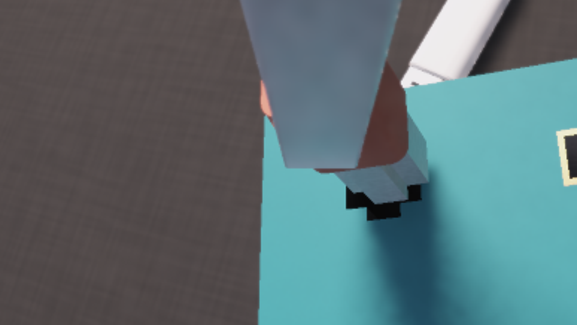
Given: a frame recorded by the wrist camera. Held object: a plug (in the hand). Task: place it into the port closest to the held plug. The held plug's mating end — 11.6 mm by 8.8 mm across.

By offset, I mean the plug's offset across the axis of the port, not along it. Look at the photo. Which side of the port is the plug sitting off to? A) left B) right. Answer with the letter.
B
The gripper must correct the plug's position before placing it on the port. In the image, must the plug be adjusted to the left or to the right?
To the left
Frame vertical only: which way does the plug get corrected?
Toward the bottom
